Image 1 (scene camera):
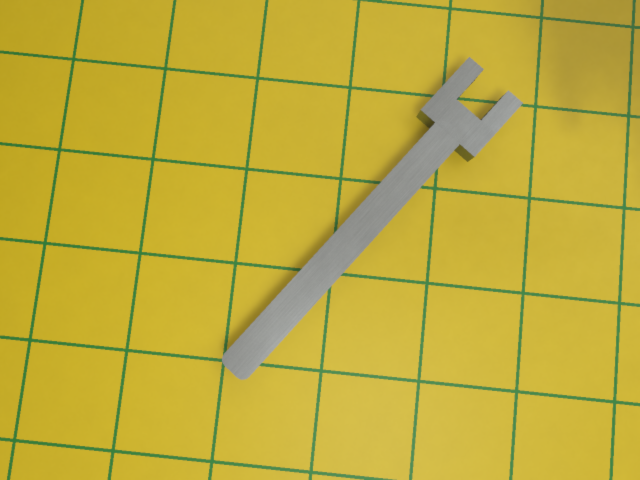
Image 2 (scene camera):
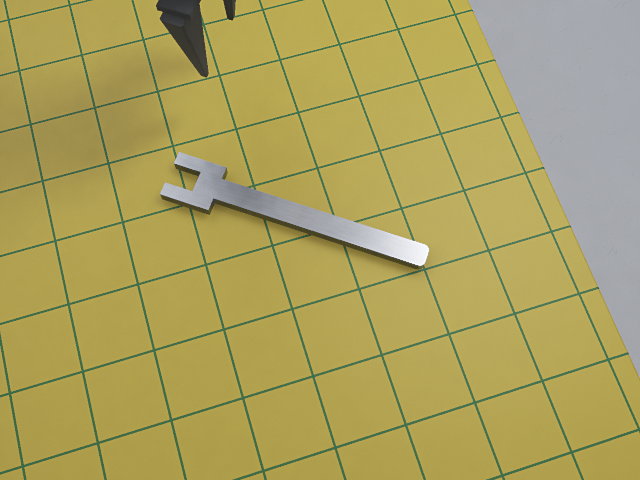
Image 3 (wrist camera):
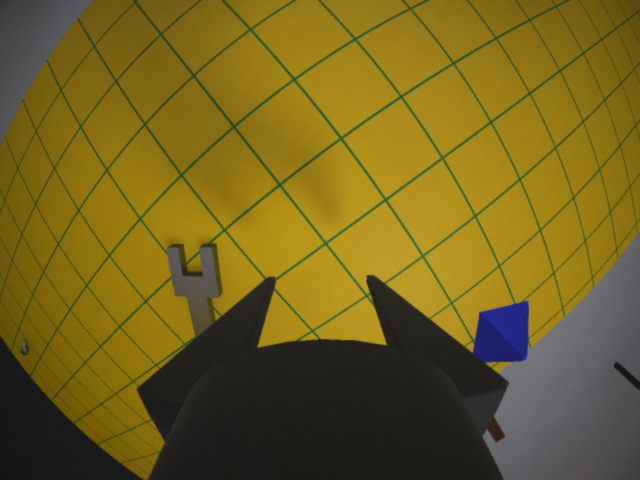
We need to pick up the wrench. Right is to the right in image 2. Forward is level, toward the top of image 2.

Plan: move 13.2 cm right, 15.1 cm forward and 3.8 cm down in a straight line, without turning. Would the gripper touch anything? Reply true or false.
true
